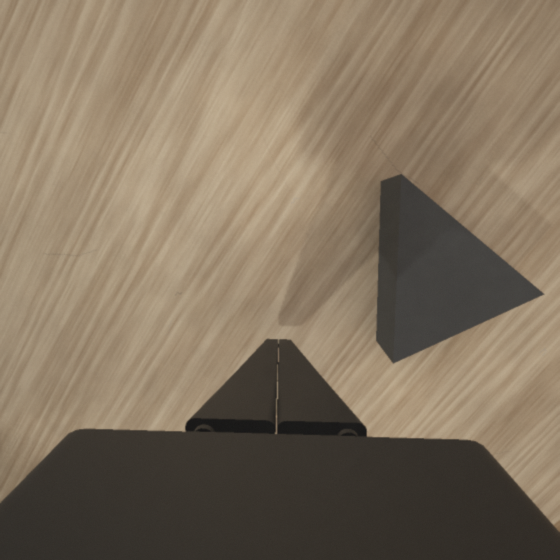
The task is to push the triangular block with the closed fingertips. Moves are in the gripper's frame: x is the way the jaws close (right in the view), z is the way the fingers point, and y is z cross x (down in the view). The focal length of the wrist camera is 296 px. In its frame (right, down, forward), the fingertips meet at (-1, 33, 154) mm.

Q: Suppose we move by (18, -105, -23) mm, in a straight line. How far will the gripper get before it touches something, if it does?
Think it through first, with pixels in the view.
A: Path of the gripper's tip: (278, 343) to (334, 106)
Height above the table: 8 mm to 31 mm
Nothing is in the way.
Answer: All the way

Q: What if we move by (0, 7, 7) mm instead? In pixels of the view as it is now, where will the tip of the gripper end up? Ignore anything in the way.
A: (278, 350)
